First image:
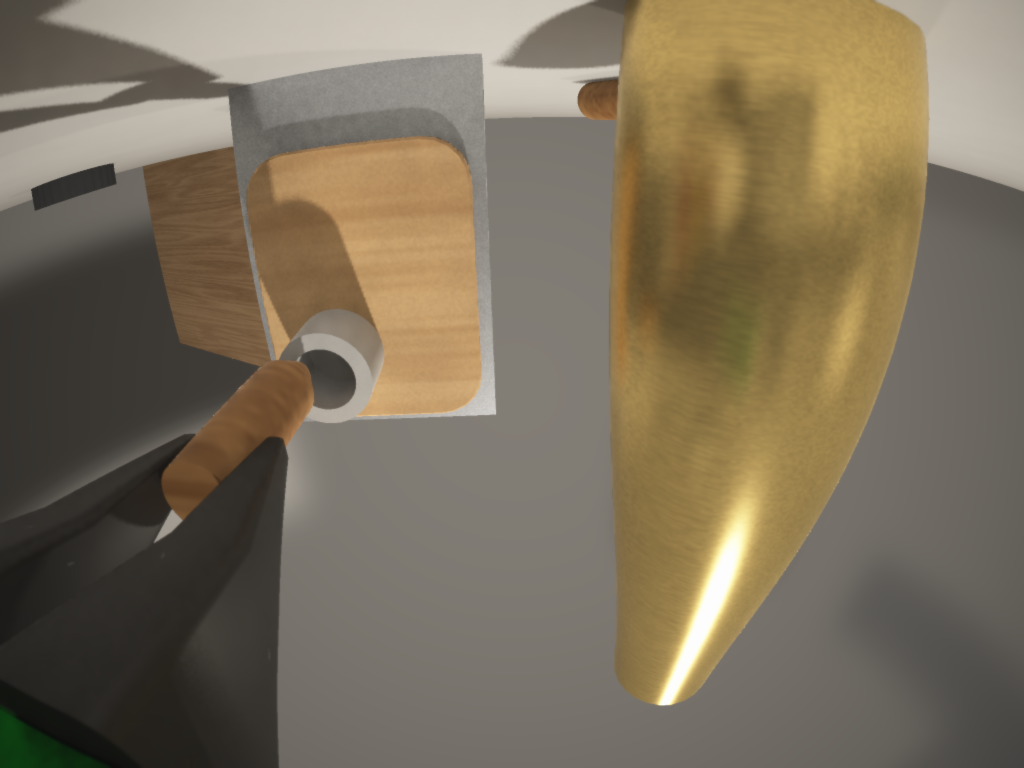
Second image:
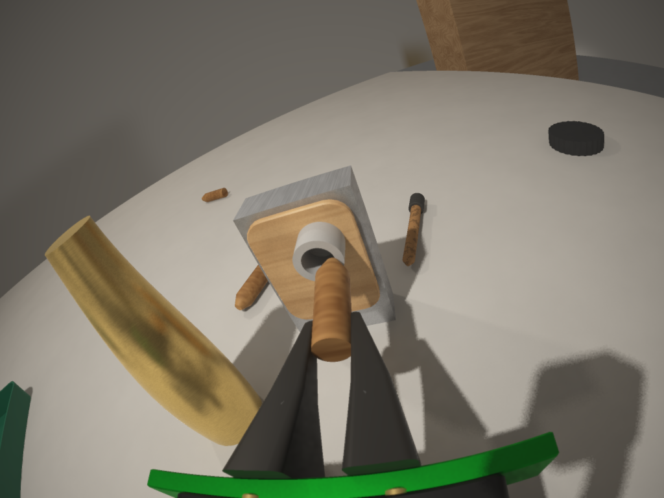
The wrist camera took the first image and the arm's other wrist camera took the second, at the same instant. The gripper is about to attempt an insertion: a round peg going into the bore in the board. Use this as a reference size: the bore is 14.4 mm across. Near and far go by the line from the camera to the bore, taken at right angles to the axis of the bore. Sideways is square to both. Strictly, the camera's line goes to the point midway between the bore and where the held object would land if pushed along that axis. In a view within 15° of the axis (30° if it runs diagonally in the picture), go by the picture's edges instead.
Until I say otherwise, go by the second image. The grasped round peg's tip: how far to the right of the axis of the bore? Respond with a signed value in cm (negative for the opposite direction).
0.58
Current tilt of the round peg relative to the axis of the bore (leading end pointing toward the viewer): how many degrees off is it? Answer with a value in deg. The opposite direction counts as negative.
1
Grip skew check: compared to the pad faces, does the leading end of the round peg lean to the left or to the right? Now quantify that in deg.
0°
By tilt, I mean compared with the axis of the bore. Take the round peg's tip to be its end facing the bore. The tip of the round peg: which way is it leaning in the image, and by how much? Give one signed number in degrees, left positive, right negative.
3°
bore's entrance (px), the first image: (323,380)
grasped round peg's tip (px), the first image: (297,373)
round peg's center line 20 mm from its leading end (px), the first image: (258,421)
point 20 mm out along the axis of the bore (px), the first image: (294,433)
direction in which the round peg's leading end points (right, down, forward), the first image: [0.00, -0.45, 0.89]
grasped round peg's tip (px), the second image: (332,263)
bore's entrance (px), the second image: (318,262)
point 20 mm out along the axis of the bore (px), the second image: (313,296)
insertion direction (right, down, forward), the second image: [0.06, -0.60, 0.80]
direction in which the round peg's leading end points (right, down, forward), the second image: [0.00, -0.62, 0.78]
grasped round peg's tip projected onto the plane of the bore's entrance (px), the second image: (332,262)
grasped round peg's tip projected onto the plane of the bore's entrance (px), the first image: (297,373)
